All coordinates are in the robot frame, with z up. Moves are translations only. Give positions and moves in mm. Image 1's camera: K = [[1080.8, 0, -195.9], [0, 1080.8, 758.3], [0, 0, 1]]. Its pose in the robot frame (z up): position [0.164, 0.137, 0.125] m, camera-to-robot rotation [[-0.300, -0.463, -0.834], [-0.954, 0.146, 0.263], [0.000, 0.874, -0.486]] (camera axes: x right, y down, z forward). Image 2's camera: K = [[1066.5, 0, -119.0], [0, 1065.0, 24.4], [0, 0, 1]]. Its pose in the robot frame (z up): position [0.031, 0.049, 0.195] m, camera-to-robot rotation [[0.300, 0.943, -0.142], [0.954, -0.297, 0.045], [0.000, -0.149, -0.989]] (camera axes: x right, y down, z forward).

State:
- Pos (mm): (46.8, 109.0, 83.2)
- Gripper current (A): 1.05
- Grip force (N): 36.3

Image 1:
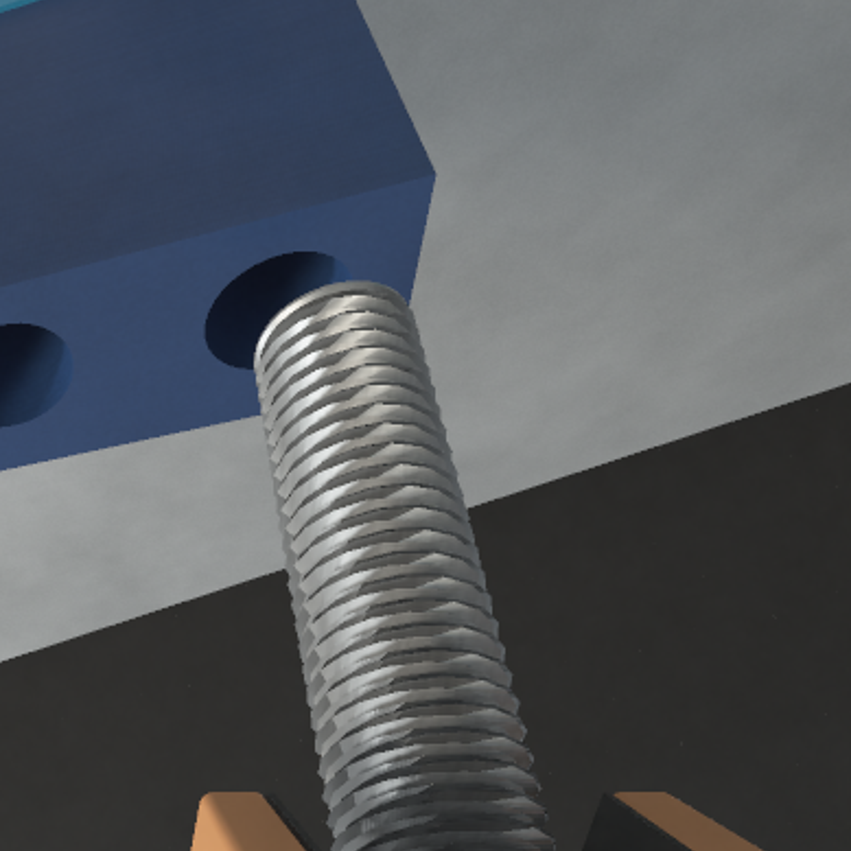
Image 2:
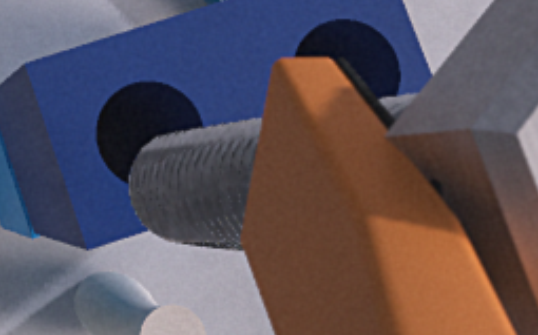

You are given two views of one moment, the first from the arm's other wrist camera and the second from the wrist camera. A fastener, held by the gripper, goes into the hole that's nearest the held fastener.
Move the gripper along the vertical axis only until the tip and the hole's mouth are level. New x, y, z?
(46.8, 109.0, 65.3)
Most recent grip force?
36.3 N
